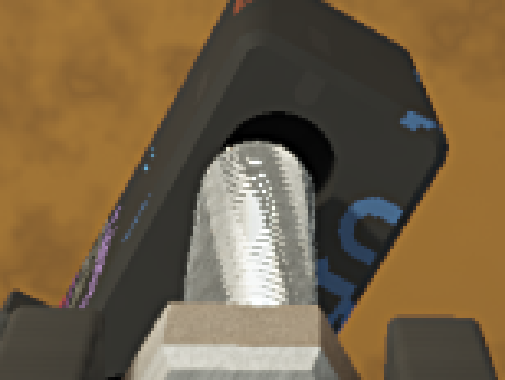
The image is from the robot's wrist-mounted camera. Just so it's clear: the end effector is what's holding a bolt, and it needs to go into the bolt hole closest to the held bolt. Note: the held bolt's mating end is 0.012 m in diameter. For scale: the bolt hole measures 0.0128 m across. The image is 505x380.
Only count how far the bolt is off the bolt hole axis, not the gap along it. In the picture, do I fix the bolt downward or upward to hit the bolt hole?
Fix it upward in the picture.
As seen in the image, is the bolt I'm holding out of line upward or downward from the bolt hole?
downward
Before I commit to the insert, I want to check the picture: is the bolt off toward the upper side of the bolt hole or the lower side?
It's off toward the lower side in the picture.
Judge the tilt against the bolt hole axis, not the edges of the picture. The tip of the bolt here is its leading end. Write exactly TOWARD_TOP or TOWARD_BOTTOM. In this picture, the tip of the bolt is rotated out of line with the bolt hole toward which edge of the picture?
TOWARD_TOP
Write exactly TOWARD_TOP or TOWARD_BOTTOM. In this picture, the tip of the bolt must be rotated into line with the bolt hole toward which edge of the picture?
TOWARD_BOTTOM
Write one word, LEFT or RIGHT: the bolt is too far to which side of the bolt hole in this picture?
LEFT
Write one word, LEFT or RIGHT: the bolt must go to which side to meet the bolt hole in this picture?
RIGHT
